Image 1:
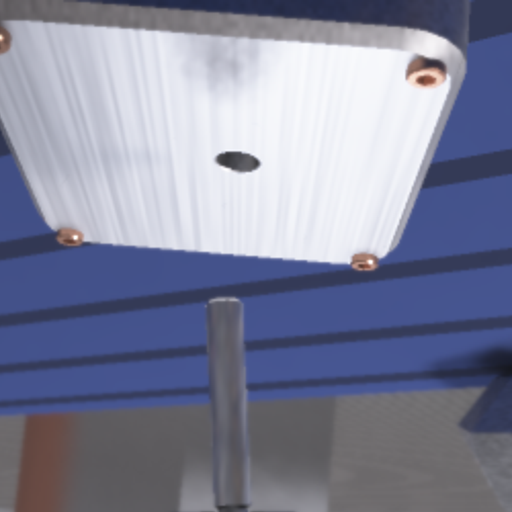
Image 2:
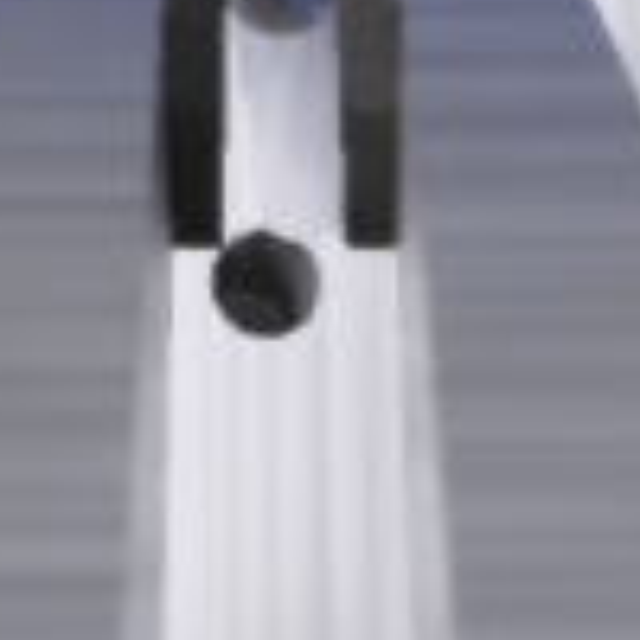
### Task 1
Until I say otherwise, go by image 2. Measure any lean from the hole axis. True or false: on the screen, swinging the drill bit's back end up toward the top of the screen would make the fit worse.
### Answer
True

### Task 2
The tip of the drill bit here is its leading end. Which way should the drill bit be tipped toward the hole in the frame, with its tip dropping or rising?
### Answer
rising

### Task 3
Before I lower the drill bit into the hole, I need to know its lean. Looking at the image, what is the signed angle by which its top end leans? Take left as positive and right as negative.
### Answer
8°
